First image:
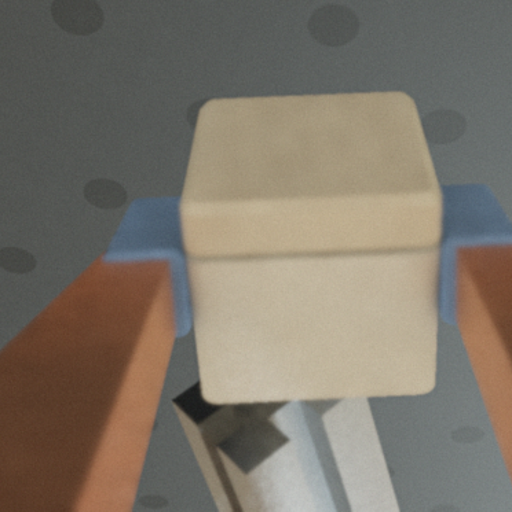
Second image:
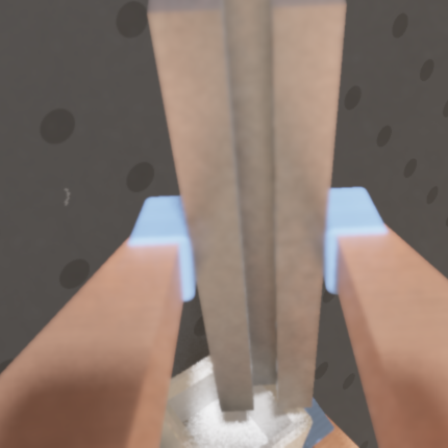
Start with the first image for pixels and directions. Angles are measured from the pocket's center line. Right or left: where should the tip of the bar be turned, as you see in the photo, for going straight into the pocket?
right
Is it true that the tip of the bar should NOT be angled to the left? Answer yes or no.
yes
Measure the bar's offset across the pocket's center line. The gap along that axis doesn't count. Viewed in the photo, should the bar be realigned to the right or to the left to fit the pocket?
Right
